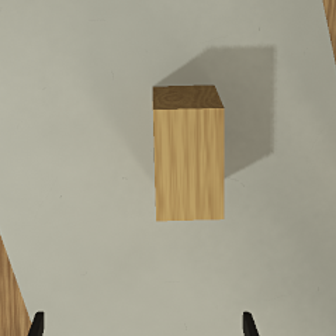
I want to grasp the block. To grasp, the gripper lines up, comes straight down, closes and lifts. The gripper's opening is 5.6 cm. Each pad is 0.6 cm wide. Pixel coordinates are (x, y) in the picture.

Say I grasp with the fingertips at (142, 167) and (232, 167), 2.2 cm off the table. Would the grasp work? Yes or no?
Yes
